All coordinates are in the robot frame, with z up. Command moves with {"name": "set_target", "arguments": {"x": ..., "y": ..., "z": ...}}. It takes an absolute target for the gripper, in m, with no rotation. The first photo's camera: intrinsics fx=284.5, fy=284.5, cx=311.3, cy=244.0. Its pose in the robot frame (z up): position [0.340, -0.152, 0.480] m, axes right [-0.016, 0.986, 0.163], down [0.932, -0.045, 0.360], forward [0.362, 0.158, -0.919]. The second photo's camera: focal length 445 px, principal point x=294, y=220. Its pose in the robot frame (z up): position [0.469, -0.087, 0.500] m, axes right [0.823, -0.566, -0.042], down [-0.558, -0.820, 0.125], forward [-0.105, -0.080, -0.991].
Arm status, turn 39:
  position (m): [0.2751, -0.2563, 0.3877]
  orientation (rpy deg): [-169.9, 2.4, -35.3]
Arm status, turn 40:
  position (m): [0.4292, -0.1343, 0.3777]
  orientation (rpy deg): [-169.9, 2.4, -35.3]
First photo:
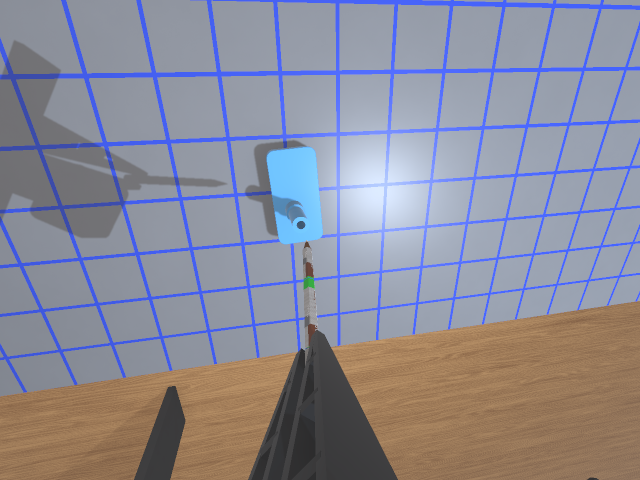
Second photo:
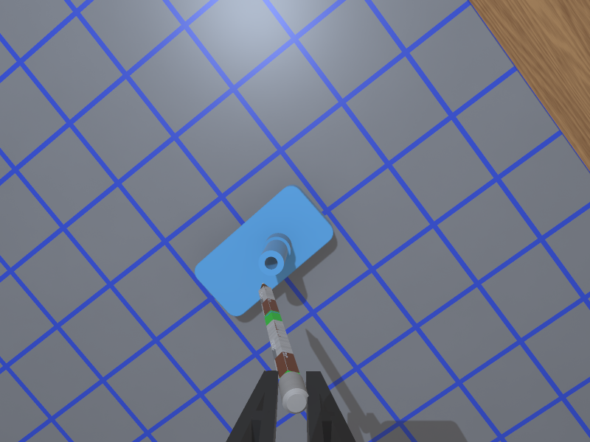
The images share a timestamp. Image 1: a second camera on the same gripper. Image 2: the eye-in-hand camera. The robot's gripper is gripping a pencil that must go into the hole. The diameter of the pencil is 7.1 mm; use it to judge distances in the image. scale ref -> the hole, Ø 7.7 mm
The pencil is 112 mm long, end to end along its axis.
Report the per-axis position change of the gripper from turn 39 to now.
[0.1541, 0.1220, -0.0100]
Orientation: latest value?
[-169.9, 2.4, -35.3]
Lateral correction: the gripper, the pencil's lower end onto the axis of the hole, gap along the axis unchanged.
{"name": "set_target", "arguments": {"x": 0.4301, "y": -0.1333, "z": 0.3777}}
